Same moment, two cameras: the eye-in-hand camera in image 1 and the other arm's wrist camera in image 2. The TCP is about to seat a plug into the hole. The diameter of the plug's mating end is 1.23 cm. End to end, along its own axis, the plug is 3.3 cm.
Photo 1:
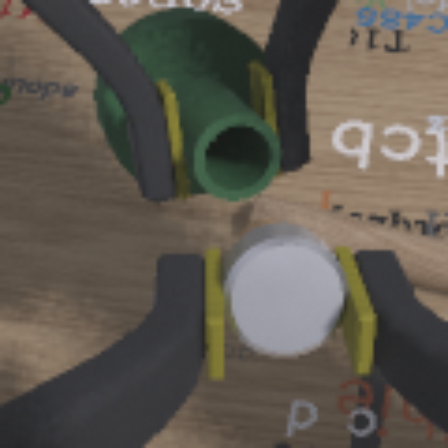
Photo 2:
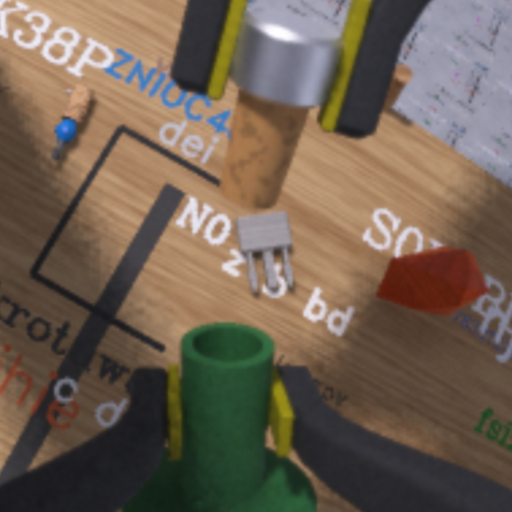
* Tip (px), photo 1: [266, 248]
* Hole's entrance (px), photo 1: [237, 158]
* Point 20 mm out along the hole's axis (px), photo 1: [268, 192]
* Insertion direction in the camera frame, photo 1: [-0.27, -0.23, 0.93]
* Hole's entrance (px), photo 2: [227, 343]
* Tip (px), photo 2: [248, 193]
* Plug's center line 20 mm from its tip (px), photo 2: [276, 93]
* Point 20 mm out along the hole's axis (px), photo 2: [231, 243]
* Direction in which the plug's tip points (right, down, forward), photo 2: [-0.18, 0.81, 0.55]
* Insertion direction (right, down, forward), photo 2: [0.00, 0.93, 0.36]
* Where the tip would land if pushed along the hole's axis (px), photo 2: [242, 326]
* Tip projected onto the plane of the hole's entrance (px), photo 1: [225, 195]
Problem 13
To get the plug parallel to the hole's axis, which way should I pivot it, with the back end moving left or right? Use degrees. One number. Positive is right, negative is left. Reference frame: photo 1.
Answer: 12
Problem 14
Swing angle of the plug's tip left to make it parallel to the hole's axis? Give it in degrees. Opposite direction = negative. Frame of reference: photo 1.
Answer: 12
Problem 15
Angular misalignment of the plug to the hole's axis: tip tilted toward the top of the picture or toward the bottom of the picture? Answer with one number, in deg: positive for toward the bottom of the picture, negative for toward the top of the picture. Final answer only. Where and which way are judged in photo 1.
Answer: 11
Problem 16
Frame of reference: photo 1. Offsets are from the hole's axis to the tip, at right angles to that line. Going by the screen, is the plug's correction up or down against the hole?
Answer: The correction is up on the screen.
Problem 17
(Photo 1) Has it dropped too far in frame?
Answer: Yes
